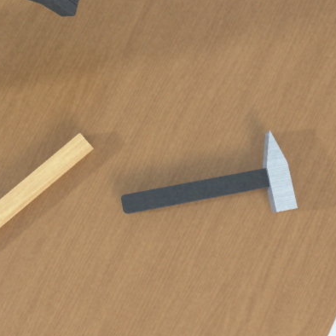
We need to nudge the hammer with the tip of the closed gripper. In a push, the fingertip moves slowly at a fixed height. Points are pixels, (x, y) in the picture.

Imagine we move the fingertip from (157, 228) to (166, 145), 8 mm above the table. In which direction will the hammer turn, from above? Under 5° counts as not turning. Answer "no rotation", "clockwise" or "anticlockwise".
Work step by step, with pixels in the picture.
In the picture, it goes mostly up.
The center of mass is at (268, 179).
The push's line passes left of the center of mass.
Pushing up, left of the center of mass, turns it clockwise.
Answer: clockwise
